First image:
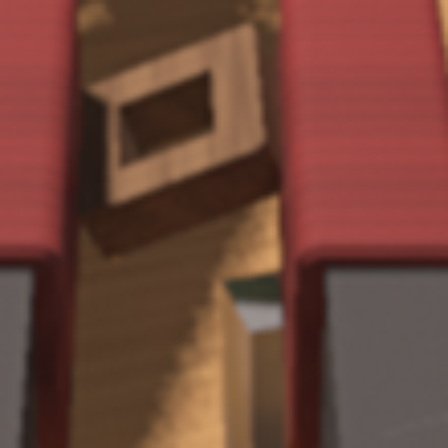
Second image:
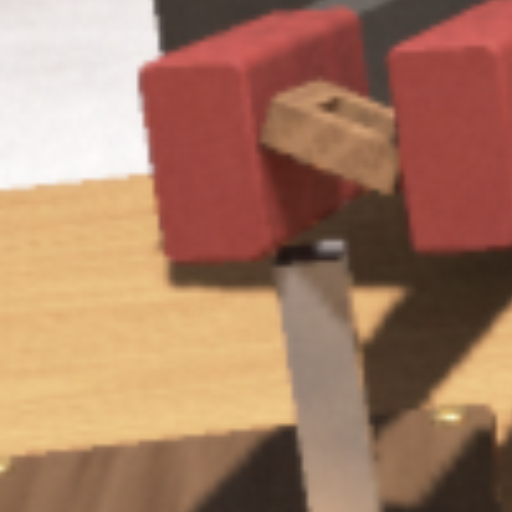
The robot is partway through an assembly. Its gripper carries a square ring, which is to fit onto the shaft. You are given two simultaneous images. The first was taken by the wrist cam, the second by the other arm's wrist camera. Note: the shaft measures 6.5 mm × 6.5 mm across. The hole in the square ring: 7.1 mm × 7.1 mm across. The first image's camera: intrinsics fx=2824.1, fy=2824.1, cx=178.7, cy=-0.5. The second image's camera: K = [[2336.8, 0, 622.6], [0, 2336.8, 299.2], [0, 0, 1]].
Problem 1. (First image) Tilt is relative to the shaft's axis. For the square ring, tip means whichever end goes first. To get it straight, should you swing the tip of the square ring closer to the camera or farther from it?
closer

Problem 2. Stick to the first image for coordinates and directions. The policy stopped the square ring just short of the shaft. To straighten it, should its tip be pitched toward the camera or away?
Its tip should be pitched toward the camera.

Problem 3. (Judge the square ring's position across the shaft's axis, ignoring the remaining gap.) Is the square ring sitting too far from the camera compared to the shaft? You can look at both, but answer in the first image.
Yes

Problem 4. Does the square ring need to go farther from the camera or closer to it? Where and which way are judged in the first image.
Closer to the camera, by 1.5 mm.

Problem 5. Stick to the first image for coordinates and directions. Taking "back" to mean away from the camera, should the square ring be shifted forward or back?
forward

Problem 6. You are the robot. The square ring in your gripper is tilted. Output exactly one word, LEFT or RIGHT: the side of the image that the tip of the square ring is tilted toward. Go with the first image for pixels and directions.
RIGHT

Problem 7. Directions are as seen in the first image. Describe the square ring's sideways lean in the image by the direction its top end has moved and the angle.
Left, 24°

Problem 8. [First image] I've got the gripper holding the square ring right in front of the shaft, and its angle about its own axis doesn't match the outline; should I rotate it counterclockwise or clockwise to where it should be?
Rotate it 17° counterclockwise.

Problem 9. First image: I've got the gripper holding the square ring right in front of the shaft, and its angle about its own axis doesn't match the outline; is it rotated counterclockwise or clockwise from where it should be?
It's rotated 17° clockwise from where it should be.

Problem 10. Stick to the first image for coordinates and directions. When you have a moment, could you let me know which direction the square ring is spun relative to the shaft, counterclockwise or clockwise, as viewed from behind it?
Clockwise

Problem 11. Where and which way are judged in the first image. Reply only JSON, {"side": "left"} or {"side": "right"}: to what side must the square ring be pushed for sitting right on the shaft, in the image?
{"side": "right"}

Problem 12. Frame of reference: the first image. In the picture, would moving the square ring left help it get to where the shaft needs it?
No
